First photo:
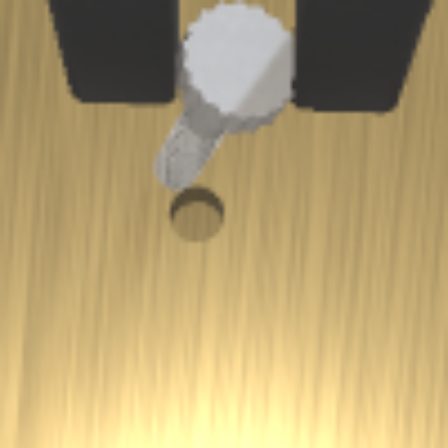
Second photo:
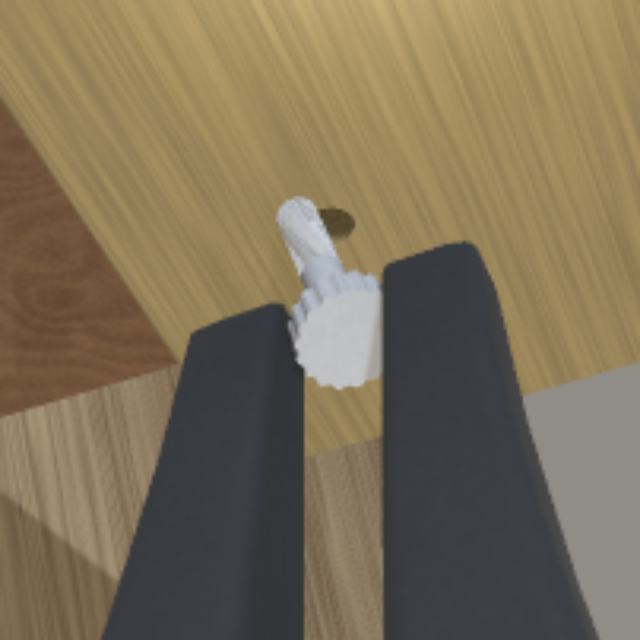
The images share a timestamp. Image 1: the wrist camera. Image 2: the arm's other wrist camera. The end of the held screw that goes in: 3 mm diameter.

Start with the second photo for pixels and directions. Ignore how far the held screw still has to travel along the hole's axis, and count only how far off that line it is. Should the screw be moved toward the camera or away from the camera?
away from the camera
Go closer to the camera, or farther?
Farther.
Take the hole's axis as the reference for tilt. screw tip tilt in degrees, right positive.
-10.5
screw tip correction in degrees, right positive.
10.5
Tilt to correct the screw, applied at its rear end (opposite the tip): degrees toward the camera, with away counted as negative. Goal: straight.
-15.1°
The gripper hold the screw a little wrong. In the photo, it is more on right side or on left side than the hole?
Left side
